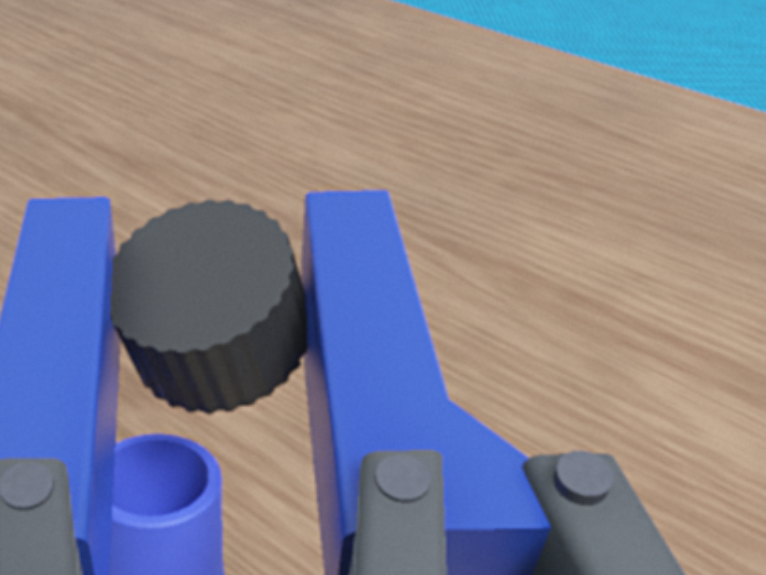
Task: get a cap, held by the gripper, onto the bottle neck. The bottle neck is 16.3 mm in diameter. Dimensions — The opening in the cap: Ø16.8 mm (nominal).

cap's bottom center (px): (221, 336)
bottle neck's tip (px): (153, 476)
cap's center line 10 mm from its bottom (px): (200, 281)
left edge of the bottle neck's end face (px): (86, 479)
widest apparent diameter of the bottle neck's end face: 135 px
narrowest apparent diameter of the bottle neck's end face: 93 px
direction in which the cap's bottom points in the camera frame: [0.25, 0.61, 0.75]
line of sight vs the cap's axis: 39 degrees
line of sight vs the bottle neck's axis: 47 degrees
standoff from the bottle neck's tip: 17.4 mm
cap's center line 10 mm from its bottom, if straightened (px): (220, 262)
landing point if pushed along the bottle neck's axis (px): (223, 450)
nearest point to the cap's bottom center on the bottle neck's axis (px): (146, 361)
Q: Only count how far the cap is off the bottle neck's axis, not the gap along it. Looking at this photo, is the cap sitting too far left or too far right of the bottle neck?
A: It's sitting too far right.
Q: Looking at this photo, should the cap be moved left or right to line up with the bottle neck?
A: It should be moved left.
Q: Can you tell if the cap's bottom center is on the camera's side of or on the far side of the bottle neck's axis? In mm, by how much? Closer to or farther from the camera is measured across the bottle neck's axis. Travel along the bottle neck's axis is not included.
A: far side, 4.2 mm
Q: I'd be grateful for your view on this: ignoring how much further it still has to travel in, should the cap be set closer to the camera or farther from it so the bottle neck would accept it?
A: closer
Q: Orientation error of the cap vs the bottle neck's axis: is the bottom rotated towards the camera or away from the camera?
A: away
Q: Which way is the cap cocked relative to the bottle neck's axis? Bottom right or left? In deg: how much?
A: right, 13 degrees
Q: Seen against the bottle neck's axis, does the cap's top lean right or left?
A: left
